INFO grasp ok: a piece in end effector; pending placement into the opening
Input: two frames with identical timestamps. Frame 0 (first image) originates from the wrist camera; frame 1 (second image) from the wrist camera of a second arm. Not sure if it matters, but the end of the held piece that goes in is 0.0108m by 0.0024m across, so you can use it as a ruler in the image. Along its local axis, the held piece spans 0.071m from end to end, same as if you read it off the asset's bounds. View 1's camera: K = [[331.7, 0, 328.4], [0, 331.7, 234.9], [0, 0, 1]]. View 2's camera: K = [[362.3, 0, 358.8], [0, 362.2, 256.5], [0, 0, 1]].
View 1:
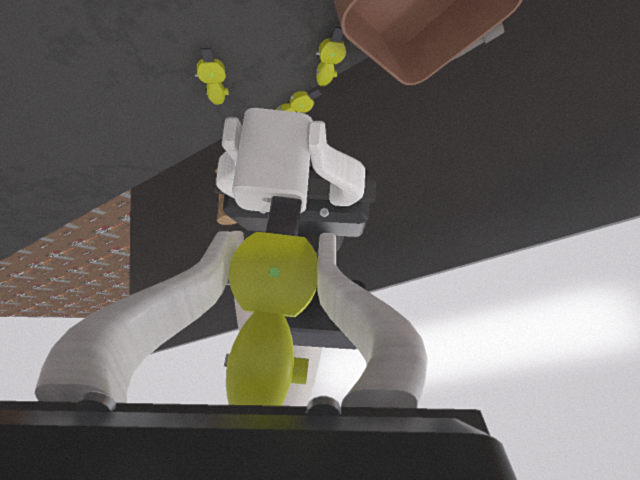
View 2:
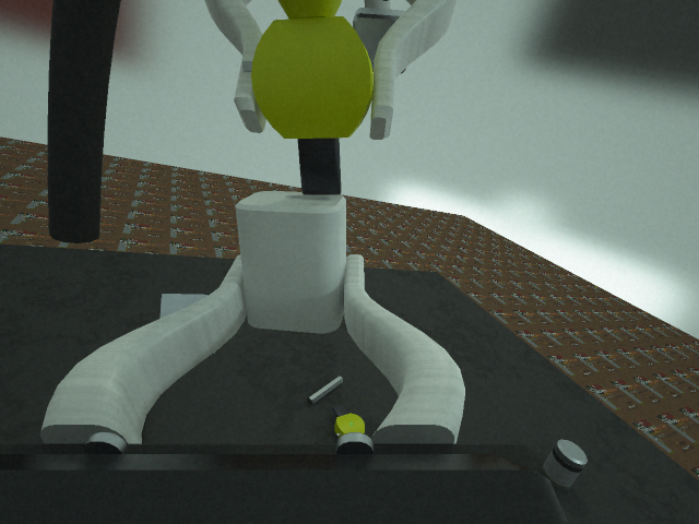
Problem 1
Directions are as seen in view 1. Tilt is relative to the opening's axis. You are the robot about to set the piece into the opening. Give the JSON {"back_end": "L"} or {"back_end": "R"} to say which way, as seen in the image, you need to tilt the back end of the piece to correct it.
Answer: {"back_end": "R"}

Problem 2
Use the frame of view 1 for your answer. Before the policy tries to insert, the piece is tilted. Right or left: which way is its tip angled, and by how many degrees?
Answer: Right, 2.5 degrees

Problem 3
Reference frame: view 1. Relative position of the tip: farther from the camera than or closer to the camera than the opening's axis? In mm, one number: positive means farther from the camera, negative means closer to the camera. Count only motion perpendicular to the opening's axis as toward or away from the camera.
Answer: -4

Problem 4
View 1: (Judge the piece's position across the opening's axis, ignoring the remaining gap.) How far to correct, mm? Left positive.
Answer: 3 mm

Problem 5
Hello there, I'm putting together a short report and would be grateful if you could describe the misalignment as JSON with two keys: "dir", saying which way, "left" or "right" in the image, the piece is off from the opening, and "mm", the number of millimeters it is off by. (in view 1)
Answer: {"dir": "right", "mm": 3}
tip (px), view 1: (287,198)
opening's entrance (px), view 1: (278,201)
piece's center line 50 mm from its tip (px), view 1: (264,346)
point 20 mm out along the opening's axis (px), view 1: (272,253)
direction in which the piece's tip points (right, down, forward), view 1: [0.09, -0.94, 0.34]
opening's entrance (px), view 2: (307,197)
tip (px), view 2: (321,194)
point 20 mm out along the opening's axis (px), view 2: (304,116)
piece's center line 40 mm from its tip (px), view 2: (311,21)
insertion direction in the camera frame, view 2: [-0.02, 0.93, 0.37]
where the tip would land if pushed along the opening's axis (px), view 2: (321,195)
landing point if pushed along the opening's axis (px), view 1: (287,197)

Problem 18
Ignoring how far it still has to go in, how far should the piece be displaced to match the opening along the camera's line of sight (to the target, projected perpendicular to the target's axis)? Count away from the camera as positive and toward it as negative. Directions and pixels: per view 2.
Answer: -2 mm

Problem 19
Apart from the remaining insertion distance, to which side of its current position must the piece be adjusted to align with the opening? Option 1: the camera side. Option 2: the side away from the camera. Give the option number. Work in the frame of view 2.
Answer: 1
